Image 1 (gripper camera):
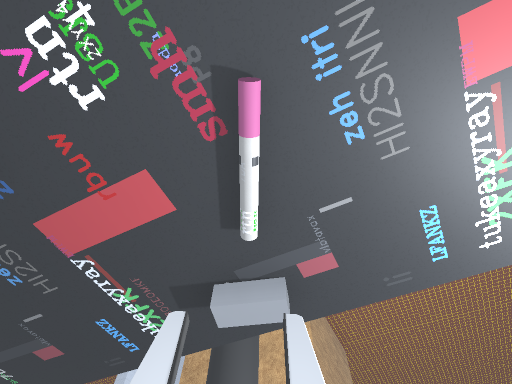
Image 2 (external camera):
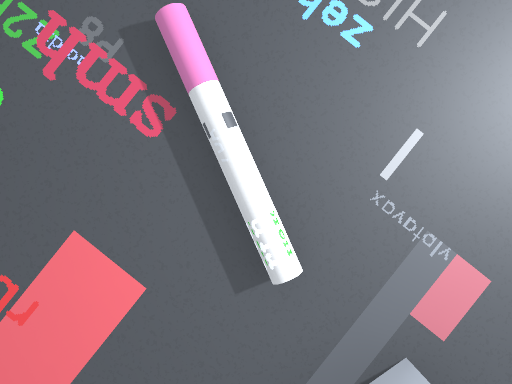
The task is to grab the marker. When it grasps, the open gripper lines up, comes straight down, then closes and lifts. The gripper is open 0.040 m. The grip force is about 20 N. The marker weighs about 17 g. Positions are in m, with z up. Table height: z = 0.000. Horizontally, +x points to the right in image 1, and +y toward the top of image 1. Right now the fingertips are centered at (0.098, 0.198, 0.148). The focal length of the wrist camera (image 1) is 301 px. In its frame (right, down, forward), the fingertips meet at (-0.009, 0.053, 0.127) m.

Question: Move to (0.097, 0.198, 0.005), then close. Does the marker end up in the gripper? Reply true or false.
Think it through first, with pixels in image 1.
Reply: Open fingertips: (224, 164) and (272, 165)
Their height above the table: 0.005 m
Way in: clear.
The fingers overlap it by 0.011 m from their tips.
Width at the pads: 0.015 m
Once gripped, the pads press on it head-on.
Weight: about 17 g
Center of mass: (249, 168), 0.002 m horizontally from the middle of where it's gripped
The pads can hold that.
Answer: true

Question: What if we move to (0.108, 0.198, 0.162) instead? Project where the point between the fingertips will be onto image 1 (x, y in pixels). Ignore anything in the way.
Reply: (257, 351)

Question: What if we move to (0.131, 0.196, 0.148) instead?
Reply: (313, 321)

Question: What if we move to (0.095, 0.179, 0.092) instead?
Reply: (238, 256)
